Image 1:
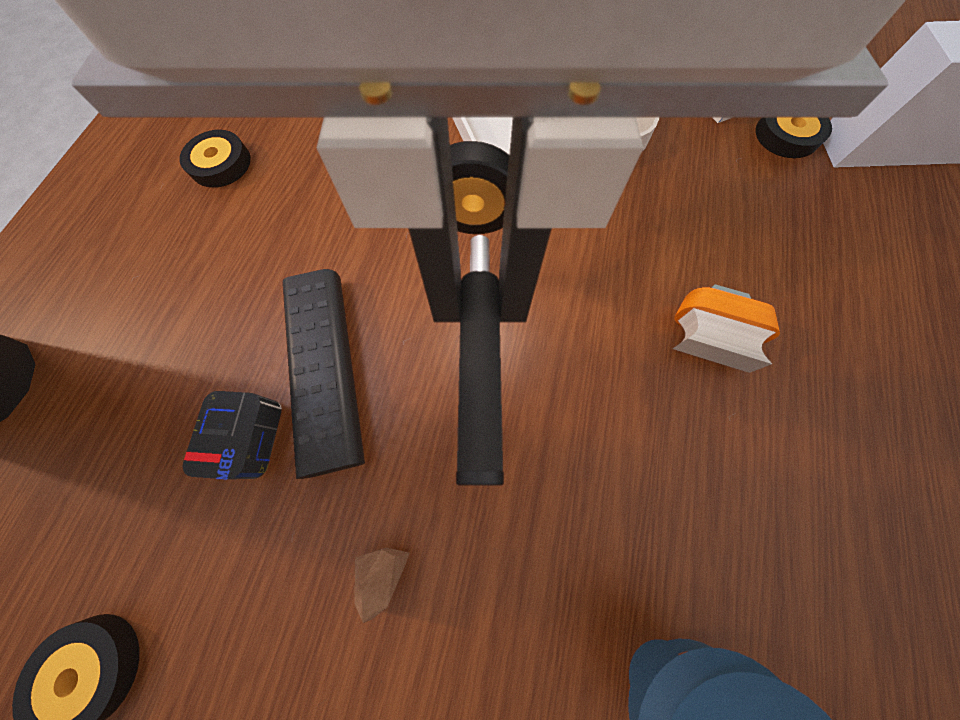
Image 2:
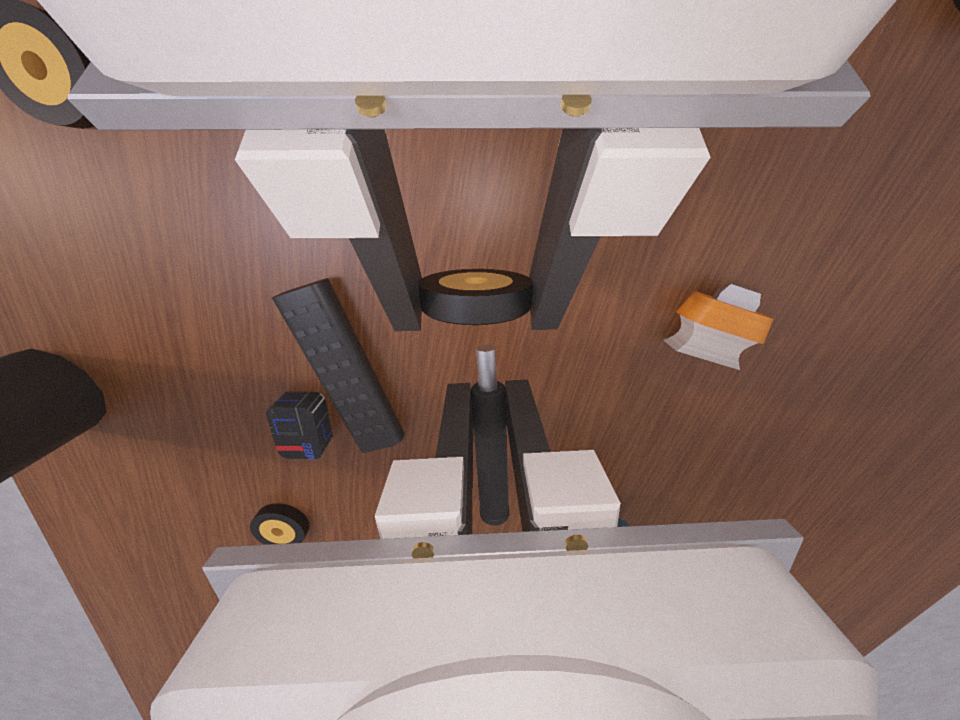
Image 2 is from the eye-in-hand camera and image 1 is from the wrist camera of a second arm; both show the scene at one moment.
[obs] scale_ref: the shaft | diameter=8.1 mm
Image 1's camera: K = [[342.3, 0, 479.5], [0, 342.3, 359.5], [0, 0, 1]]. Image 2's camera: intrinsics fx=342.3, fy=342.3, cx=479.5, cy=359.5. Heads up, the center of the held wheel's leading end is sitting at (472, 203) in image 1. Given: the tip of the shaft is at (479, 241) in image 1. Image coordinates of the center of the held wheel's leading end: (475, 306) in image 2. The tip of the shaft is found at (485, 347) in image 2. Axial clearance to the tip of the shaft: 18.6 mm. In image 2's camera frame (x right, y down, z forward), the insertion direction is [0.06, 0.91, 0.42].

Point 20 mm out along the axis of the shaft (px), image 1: (479, 204)
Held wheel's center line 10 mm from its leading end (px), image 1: (474, 185)
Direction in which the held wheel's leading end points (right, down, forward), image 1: [-0.05, 0.95, -0.30]
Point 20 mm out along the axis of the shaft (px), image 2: (483, 301)
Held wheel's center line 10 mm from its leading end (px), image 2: (475, 281)
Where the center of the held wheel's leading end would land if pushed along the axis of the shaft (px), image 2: (478, 350)
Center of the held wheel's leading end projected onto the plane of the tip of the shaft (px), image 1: (472, 238)

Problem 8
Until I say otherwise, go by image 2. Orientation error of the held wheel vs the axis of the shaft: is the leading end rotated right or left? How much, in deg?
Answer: Left, 3°

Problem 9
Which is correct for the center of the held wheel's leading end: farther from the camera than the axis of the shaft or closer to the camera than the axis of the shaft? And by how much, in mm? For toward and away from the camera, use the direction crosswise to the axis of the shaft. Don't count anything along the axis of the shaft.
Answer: Closer, 2 mm

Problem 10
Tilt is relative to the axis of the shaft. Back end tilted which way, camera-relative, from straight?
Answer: Toward the camera.

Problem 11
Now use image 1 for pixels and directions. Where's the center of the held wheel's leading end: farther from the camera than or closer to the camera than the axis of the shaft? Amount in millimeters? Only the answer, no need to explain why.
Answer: Closer, 2 mm
